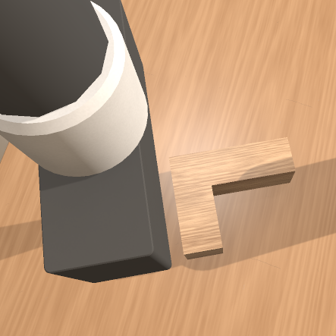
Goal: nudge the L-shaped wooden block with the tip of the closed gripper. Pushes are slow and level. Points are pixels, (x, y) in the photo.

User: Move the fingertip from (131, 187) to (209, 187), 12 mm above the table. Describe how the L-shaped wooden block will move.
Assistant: It slides along with almost no turn.
